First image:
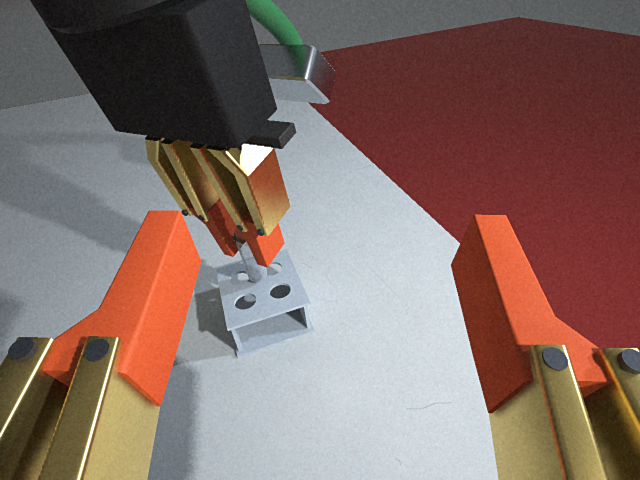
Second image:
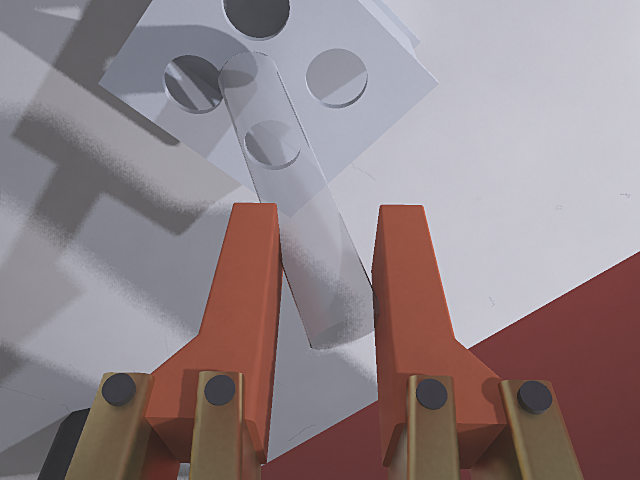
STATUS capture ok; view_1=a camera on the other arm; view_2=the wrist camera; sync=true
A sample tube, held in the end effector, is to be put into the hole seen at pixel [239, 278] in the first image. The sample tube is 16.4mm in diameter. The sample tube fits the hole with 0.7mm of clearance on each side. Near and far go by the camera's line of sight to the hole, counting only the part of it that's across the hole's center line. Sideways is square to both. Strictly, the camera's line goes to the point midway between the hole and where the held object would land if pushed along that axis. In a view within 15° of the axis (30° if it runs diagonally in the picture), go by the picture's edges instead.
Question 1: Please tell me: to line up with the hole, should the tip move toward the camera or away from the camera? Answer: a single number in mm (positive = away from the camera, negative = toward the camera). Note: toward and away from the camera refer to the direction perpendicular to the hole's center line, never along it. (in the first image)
8.2

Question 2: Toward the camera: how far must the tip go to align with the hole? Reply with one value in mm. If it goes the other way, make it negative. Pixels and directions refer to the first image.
-8.2

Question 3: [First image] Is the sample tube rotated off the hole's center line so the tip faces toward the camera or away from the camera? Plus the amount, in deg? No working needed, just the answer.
Away, 28°

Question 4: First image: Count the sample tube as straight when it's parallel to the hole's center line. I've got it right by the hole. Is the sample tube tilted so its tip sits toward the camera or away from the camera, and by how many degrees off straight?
Tip away from the camera, 28°

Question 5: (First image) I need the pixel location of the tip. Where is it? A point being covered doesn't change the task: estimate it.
(257, 273)

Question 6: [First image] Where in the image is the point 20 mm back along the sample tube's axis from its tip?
(255, 265)

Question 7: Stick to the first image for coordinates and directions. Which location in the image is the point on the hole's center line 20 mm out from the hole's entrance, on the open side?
(234, 260)

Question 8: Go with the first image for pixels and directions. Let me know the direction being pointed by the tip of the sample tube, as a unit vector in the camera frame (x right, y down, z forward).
[-0.05, 0.41, 0.91]

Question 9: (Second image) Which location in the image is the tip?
(247, 74)

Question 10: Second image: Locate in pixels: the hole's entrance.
(193, 85)

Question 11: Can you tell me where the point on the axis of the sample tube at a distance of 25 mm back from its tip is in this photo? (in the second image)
(274, 143)

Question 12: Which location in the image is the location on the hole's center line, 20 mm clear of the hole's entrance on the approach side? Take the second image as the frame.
(178, 118)

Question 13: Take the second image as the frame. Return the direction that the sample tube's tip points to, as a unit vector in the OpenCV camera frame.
[-0.33, -0.83, 0.45]

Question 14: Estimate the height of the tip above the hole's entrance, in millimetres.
6.5 mm

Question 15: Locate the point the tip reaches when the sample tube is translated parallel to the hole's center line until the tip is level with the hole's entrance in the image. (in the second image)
(249, 65)

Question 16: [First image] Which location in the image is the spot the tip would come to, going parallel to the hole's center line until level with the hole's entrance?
(258, 278)

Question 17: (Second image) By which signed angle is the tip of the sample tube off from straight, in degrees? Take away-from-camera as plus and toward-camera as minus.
-10°
